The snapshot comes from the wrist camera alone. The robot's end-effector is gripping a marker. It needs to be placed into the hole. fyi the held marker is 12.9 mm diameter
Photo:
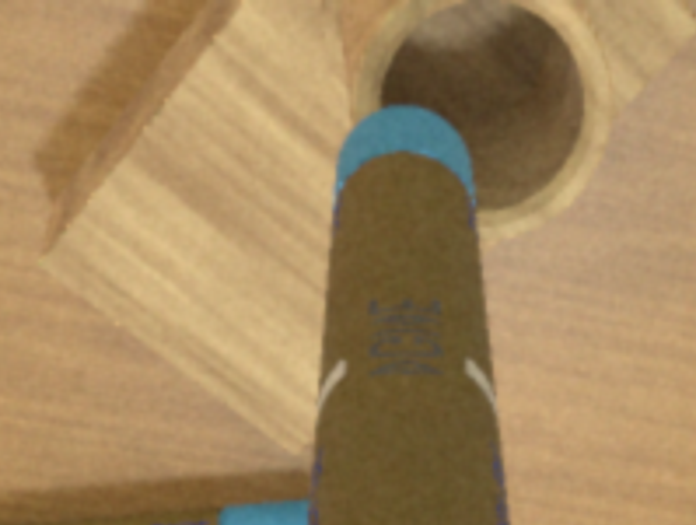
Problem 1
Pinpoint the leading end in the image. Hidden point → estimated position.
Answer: (403, 173)
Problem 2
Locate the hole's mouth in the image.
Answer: (483, 114)
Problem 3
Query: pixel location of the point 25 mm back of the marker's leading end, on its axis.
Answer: (405, 273)
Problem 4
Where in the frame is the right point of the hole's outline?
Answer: (584, 89)
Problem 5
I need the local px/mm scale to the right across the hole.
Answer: 10.4
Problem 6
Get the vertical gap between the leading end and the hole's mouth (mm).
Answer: 5.2
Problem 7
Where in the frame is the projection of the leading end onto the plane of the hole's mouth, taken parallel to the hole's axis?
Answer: (400, 153)
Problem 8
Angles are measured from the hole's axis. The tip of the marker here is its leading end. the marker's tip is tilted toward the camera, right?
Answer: no
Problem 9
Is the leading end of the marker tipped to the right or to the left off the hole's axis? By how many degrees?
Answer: 3° right
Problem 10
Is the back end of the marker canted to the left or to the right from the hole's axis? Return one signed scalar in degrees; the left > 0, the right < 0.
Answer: 3
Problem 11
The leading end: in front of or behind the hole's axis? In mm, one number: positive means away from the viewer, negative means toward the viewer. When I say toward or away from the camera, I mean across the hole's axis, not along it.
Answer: 1.6
